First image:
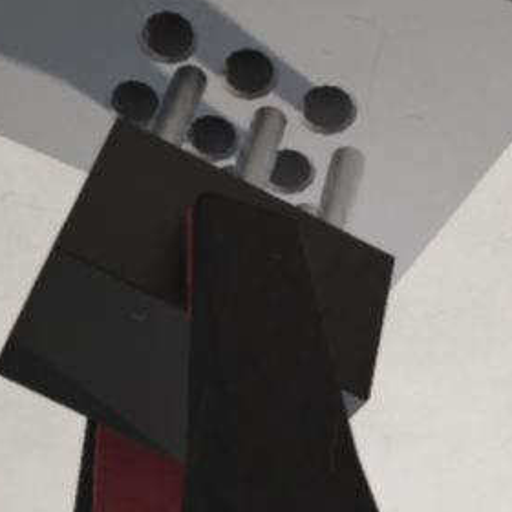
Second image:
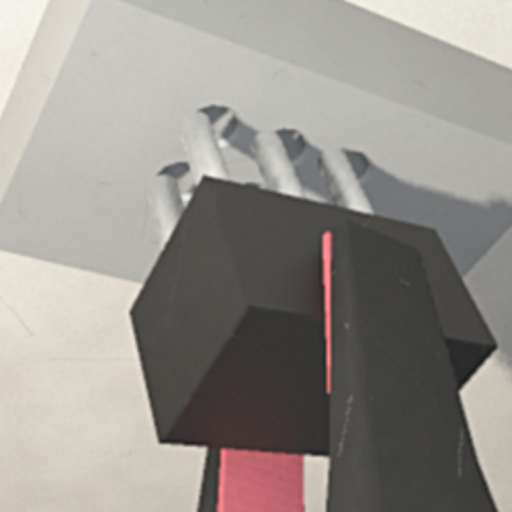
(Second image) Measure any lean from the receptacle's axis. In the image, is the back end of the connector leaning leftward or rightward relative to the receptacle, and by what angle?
Rightward, 7°
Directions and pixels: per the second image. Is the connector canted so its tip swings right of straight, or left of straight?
Left
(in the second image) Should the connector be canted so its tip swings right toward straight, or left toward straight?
Right
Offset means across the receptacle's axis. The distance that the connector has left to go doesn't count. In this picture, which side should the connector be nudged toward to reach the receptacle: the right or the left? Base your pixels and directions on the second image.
It should be nudged toward the right.
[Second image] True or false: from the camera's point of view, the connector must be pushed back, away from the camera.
True
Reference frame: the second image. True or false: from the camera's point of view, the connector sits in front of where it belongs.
True
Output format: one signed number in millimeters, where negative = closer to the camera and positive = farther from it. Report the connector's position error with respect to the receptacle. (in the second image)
-5
